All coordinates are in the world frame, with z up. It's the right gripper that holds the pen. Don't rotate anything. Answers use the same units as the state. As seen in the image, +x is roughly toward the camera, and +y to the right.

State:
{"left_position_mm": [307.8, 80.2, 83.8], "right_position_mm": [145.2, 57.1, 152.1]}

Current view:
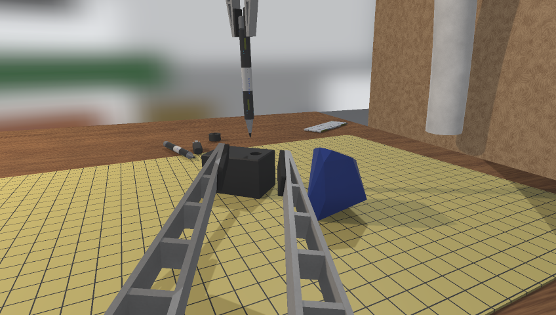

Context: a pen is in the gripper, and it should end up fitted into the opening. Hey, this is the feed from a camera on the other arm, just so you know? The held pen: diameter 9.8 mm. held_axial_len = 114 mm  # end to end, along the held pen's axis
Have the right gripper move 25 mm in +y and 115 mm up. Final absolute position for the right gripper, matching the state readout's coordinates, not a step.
[145.2, 82.1, 267.1]
